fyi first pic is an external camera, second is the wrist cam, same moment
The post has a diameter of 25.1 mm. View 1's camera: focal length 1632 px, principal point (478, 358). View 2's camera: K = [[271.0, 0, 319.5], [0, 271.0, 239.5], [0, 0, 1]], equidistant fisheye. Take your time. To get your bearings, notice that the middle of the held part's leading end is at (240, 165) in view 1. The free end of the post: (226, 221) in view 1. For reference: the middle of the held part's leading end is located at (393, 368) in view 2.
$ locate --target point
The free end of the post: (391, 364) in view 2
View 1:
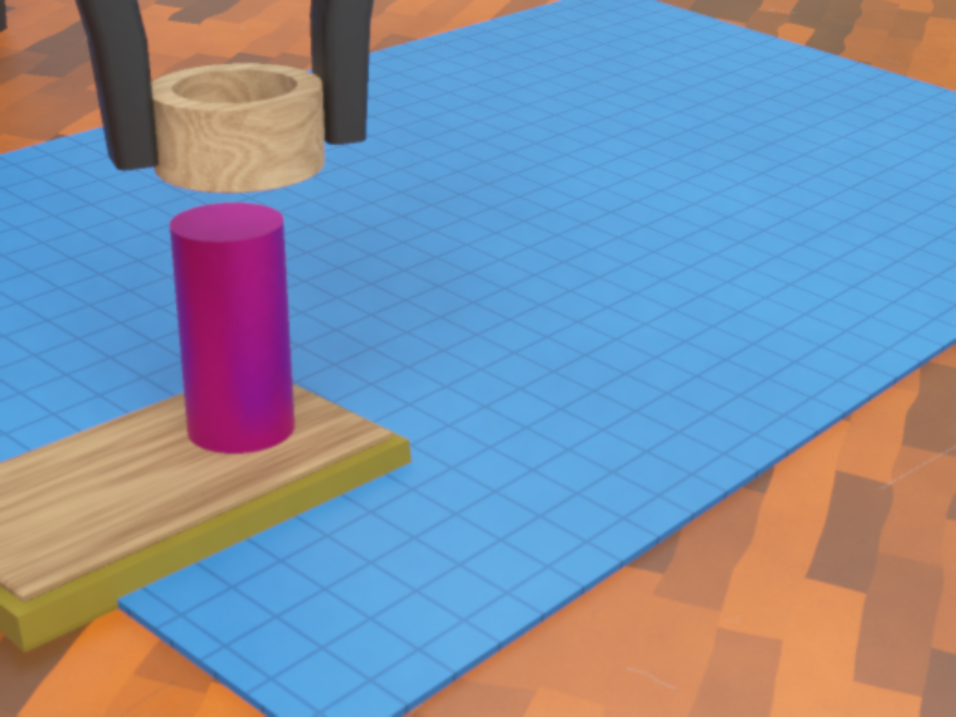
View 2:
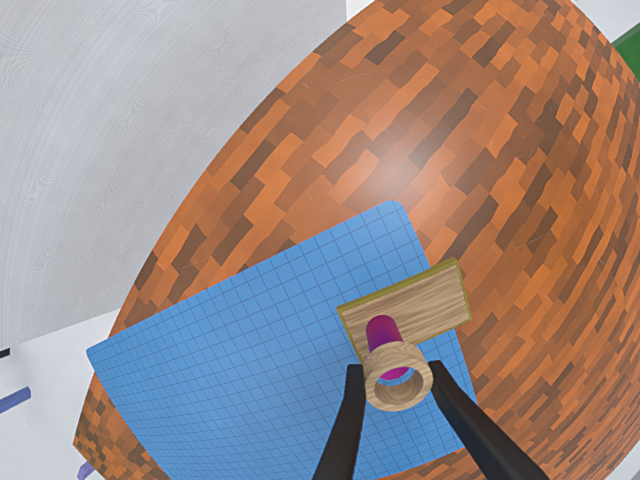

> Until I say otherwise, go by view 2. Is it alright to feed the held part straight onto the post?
Not yet. Move the held part 7.6 mm away from the viewer. Then slide it straight on.

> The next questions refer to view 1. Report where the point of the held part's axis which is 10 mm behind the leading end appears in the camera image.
(237, 120)

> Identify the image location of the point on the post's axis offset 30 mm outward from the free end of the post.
(217, 88)

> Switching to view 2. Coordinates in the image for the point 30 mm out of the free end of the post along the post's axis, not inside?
(400, 394)

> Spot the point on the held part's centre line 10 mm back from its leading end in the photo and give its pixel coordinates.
(396, 378)

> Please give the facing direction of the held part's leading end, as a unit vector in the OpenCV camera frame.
[0.07, -0.14, 0.99]

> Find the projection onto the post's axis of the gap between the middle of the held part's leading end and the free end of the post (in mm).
14.9

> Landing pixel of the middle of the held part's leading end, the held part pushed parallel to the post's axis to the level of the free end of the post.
(389, 355)

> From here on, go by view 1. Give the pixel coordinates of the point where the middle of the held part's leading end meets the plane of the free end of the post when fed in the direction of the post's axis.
(244, 230)

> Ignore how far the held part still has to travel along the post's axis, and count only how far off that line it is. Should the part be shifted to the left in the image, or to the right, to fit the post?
It should be shifted to the left.

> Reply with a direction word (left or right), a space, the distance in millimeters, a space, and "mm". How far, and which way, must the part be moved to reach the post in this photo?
left 3.7 mm
